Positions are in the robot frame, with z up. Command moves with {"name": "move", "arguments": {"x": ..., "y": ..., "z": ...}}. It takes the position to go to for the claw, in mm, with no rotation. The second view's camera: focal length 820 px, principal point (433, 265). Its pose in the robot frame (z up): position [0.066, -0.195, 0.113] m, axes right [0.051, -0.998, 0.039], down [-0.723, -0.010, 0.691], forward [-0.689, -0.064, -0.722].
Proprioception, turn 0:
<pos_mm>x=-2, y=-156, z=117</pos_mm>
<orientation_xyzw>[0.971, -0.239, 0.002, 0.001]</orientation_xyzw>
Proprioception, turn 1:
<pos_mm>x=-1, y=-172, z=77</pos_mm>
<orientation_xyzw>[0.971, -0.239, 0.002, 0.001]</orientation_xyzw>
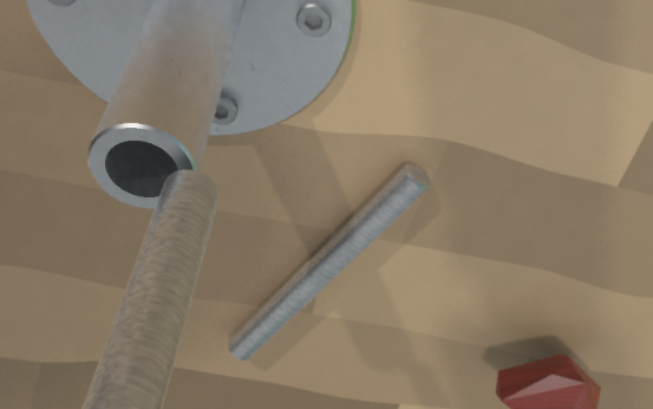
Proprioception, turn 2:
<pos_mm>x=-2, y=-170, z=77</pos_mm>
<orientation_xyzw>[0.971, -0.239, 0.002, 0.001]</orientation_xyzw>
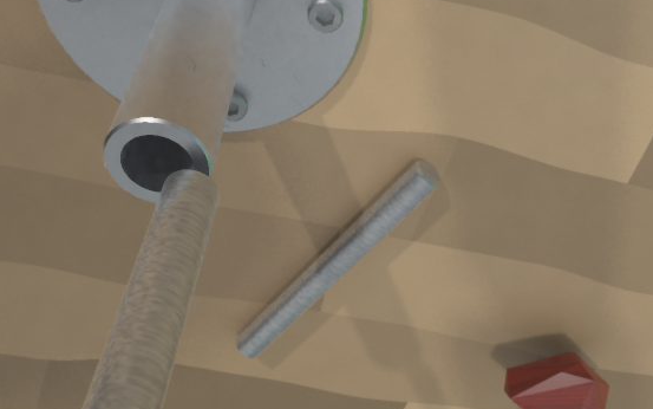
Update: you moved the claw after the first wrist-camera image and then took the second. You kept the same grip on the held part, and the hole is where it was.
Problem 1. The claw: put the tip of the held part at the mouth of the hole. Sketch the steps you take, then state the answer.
Now at x=-2, y=-170, z=77
Move by x=2, y=5, z=-2
x: -2 + 2 = 0
y: -170 + 5 = -165
z: 77 - 2 = 75
Answer: {"name": "move", "arguments": {"x": 0, "y": -165, "z": 75}}
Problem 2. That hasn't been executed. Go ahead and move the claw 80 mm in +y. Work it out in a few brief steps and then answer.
Now at x=-2, y=-170, z=77
Move by x=0, y=80, z=0
x: -2 + 0 = -2
y: -170 + 80 = -90
z: 77 + 0 = 77
Answer: {"name": "move", "arguments": {"x": -2, "y": -90, "z": 77}}
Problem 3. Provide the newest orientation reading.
[0.971, -0.239, 0.002, 0.001]
